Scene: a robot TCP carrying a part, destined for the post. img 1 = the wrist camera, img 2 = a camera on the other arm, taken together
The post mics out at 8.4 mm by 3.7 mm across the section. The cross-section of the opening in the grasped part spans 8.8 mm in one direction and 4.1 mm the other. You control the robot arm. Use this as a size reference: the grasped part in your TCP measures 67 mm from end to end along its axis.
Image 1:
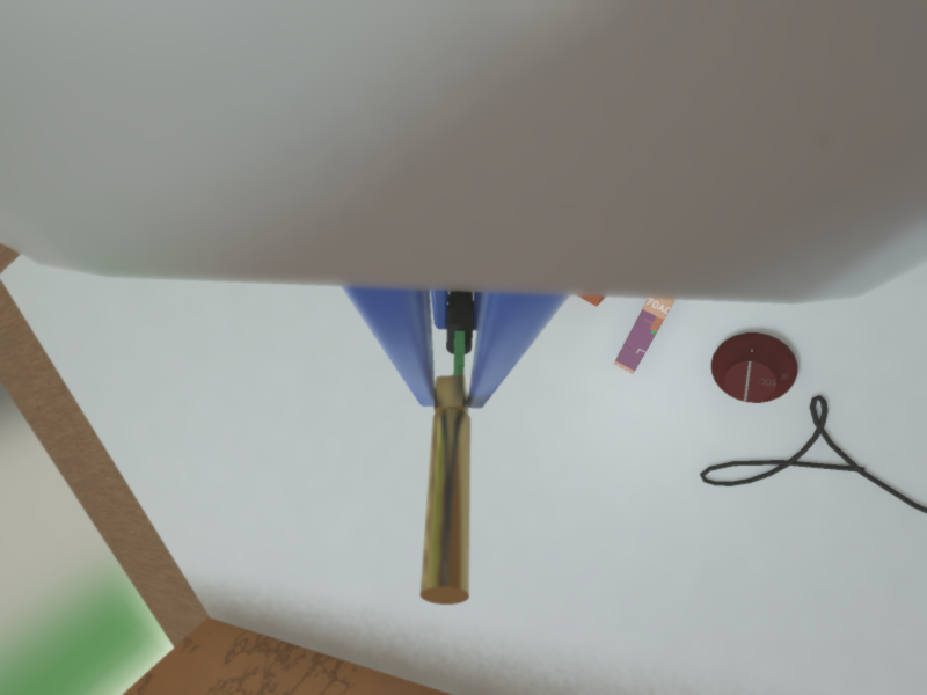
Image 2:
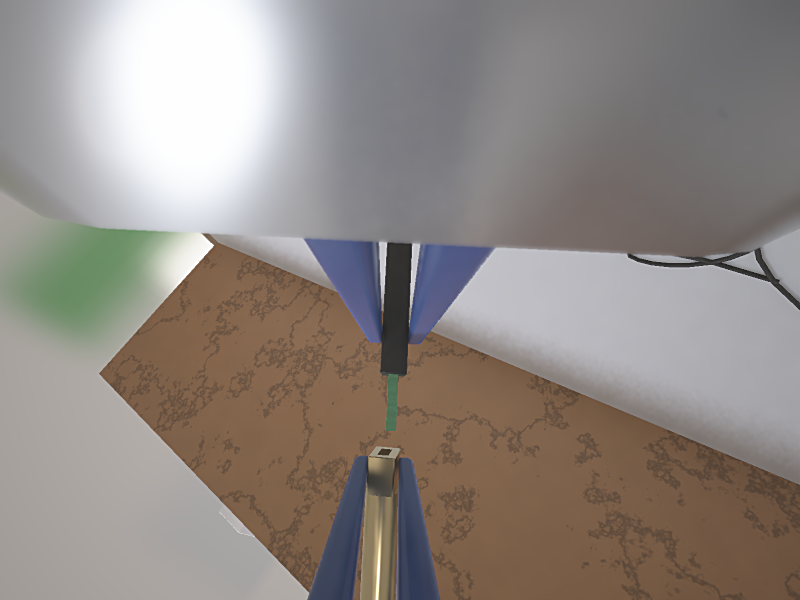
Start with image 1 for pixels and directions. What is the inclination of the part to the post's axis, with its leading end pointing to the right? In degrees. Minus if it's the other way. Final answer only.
0
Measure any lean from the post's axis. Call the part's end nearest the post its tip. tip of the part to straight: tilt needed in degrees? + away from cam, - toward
+9°
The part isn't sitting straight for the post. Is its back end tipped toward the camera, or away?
Away
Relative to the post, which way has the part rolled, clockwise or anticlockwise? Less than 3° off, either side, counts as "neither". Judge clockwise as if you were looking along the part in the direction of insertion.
anticlockwise
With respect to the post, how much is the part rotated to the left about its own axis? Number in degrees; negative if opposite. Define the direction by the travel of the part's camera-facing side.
9
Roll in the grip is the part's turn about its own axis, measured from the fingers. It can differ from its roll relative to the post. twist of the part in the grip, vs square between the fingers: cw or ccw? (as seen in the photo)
ccw
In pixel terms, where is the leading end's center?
[453, 388]
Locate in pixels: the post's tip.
[458, 374]
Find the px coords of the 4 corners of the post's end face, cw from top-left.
[453, 364], [464, 364], [463, 383], [452, 383]
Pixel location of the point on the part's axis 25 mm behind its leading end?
[450, 452]
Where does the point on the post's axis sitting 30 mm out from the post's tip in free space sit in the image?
[457, 437]
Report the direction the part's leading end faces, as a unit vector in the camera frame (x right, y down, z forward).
[0.01, -0.73, 0.68]
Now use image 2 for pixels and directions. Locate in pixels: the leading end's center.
[384, 452]
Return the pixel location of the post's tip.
[390, 430]
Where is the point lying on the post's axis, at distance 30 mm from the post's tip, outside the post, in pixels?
[386, 519]
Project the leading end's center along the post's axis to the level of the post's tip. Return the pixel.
[385, 430]
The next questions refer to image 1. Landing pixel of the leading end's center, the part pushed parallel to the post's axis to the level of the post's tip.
[453, 374]
